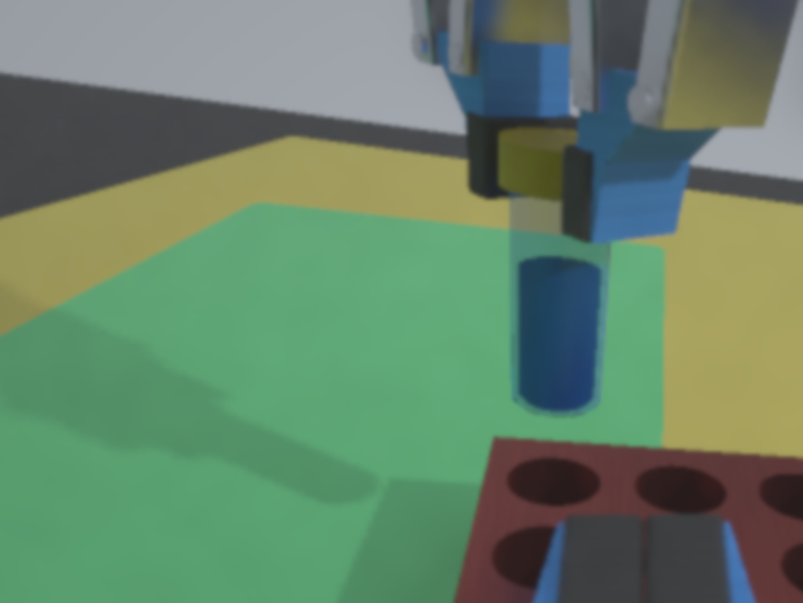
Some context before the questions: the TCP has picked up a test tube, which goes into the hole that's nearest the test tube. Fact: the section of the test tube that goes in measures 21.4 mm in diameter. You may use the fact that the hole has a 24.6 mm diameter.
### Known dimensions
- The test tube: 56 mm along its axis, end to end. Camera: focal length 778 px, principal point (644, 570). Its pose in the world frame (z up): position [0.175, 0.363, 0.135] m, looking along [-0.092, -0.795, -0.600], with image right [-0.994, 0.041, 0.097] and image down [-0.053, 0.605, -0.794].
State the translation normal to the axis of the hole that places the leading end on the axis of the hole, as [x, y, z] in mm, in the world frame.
[-0.1, -1.4, 0.0]
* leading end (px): (556, 399)
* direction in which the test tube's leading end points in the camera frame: [-0.10, 0.79, 0.60]
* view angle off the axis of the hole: 59°
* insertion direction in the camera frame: [-0.10, 0.79, 0.60]
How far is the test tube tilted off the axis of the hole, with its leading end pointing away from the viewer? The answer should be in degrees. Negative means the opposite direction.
0
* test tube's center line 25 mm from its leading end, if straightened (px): (559, 295)
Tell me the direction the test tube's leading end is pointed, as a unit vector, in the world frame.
[0.00, 0.00, -1.00]
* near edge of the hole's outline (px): (553, 506)
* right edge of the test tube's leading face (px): (595, 401)
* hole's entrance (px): (553, 480)
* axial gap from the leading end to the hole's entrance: 23.5 mm
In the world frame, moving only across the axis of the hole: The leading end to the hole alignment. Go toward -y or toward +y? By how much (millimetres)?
1.4 mm -y
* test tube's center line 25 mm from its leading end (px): (559, 295)
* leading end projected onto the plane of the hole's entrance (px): (553, 483)
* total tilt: 0°
